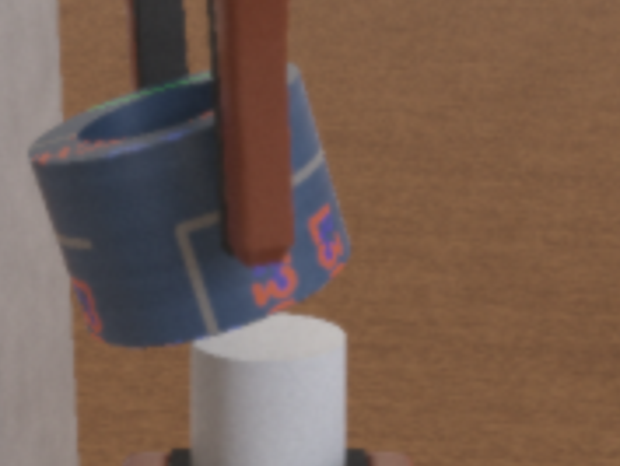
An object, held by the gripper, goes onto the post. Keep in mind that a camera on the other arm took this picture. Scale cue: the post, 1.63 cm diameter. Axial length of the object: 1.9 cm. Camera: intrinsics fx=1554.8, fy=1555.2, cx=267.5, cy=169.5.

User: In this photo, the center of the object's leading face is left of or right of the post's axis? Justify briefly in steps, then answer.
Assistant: Leading end at [219, 286], post at [268, 336]
Gap along the axis ≈ 7.6 mm
Pushed straight on, it lands at [219, 359]
Its miss has a component of 48.1 px left
Scale that way ≈ 9.75 px/mm
Offset = 48.1 / 9.75 = 4.9 mm
Final answer: Left
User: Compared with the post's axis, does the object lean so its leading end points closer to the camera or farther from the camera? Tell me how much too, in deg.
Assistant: Farther, 3°
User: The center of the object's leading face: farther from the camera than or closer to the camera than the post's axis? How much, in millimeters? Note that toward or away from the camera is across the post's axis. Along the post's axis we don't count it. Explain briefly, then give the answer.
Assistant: Leading end at [219, 286], post at [268, 336]
Gap along the axis ≈ 7.6 mm
Pushed straight on, it lands at [219, 359]
Its miss has a component of 23.0 px closer to the camera
Scale that way ≈ 3.07 px/mm
Offset = 23.0 / 3.07 = 7.5 mm
Final answer: Closer, 7.5 mm
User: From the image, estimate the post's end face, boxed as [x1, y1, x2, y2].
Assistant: [190, 313, 345, 361]
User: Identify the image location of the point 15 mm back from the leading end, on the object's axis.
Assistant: [174, 145]
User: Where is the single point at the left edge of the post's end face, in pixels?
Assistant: [190, 336]
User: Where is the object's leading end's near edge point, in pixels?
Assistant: [219, 335]
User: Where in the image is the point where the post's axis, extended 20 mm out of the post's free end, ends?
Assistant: [268, 149]
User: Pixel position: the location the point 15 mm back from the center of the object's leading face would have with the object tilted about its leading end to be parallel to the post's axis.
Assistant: [218, 137]
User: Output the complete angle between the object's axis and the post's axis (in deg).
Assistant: 17°
